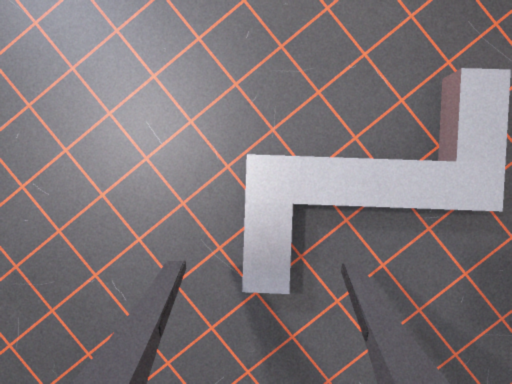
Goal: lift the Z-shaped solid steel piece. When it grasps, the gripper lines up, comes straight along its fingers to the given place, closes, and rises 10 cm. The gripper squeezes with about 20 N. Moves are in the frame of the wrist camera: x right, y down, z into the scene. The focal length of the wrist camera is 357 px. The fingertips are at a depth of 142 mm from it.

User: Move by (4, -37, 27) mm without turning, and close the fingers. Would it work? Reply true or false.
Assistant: false

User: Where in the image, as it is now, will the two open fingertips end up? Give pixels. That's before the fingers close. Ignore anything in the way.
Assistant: (206, 174) and (336, 176)
